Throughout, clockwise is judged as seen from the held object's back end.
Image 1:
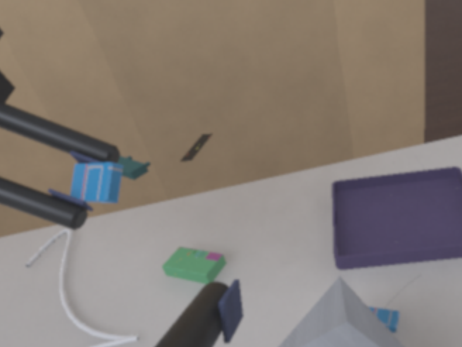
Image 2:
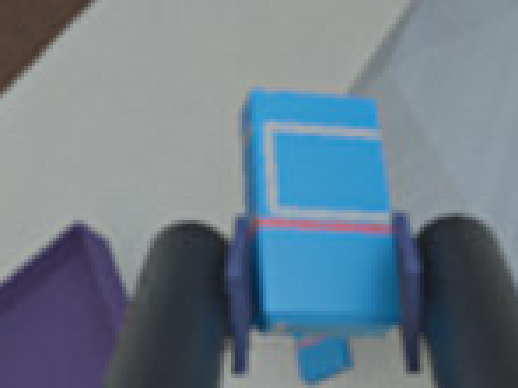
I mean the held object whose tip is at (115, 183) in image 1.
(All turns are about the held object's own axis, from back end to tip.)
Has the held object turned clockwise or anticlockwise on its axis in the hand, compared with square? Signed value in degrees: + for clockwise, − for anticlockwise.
18
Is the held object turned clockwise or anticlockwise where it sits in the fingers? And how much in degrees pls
clockwise, 18°
